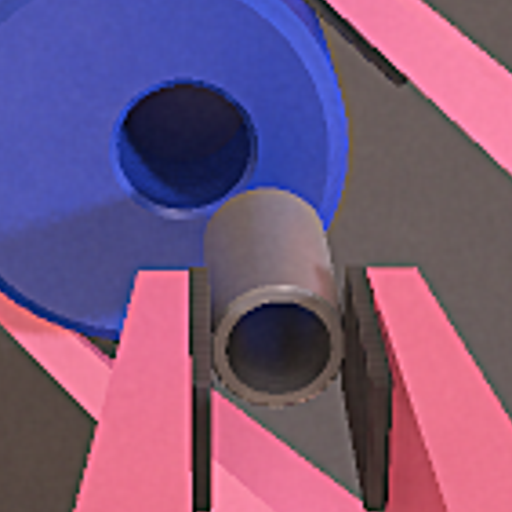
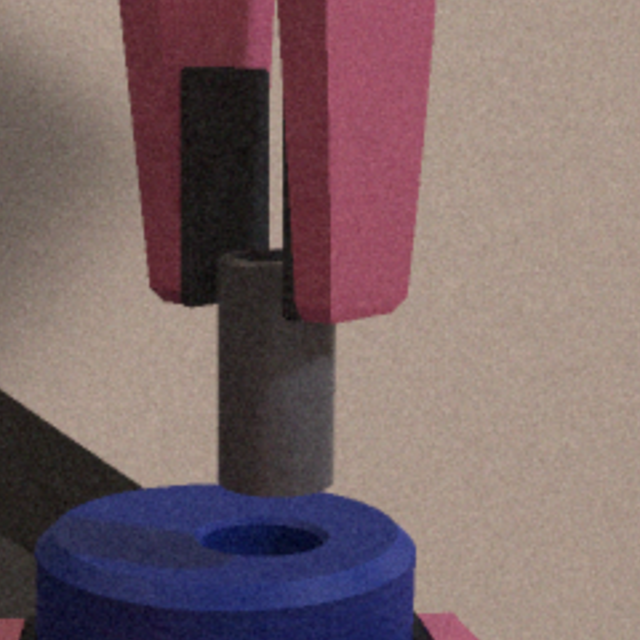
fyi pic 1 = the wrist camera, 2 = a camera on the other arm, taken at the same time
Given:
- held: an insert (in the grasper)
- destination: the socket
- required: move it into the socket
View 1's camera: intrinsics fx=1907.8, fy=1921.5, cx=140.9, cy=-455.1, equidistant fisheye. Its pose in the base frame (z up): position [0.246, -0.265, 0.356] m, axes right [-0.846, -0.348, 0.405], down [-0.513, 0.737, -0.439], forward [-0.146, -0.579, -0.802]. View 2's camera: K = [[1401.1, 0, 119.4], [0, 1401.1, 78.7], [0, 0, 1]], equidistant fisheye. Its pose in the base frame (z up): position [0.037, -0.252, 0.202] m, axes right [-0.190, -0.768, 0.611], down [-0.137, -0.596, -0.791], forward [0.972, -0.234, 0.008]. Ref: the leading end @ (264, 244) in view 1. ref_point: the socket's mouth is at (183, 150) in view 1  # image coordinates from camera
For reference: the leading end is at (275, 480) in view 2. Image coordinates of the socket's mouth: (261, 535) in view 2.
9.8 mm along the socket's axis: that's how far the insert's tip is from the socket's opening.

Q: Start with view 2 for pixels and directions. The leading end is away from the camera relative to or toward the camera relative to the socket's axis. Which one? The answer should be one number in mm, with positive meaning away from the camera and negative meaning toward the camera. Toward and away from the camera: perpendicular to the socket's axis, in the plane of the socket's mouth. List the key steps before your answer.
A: View 2: leading end at (275, 480), socket at (261, 535)
View 1: leading end at (264, 244), socket at (183, 150)
Let g be the gap along the axis, d the offset away from view 2's camera, and s the offset to the right in view 2
s ≈ 1.5 mm
In view 2 it looks 6.1 mm out along the axis: 0.95 g + 0.3 d = 6.1
In view 1 it looks 10.0 mm out along the axis: 0.32 g - 0.72 d - 0.62 s = 10.0
Solving: g = 9.8 mm, d = -10.8 mm
=> -10.8
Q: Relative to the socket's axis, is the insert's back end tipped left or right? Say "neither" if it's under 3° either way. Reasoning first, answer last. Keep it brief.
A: Leading end at (275, 480)
20 mm back along its center line: (276, 301)
If it were straight, that would be at (278, 300)
The difference has a component of 1.3 px left
At about 9.33 px/mm, that's 1.3 / 9.33 = 0.1 mm
Its back end leans asin(0.1 / 20) = 0° that way
=> neither
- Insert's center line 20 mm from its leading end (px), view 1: (275, 325)
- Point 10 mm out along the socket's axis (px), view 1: (184, 180)
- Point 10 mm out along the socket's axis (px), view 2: (262, 454)
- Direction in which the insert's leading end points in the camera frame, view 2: [0.01, 1.00, 0.00]
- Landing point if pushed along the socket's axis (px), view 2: (274, 564)
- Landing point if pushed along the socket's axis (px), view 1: (260, 212)
